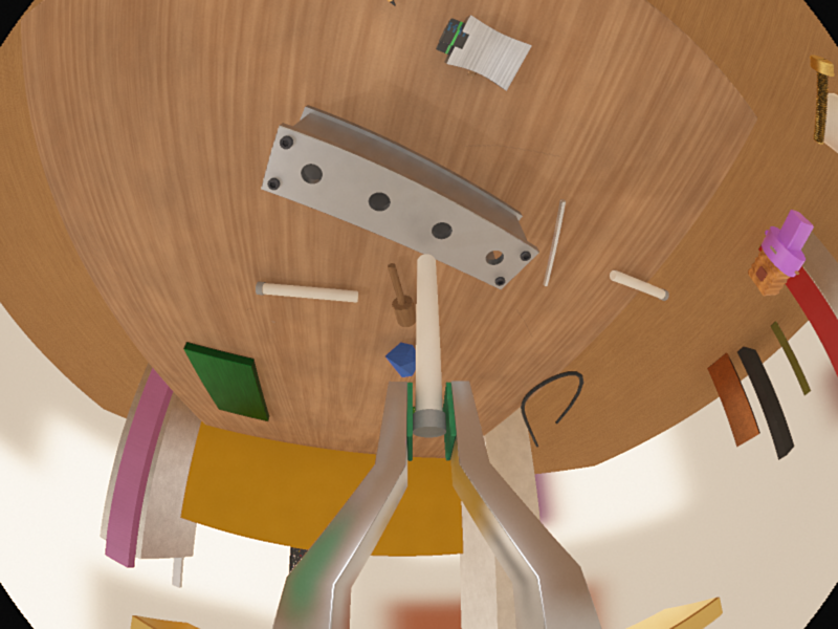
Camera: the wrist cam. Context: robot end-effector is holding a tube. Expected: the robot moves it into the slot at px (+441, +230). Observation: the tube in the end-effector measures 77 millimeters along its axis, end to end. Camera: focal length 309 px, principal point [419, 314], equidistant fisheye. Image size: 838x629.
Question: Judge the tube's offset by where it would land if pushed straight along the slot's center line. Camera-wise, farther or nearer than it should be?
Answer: Farther
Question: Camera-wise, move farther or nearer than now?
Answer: Nearer
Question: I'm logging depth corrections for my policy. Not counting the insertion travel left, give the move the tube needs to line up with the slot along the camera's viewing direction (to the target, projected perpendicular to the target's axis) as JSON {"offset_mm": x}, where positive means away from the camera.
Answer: {"offset_mm": -7.9}
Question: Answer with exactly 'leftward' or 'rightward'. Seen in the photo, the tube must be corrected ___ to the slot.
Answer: rightward
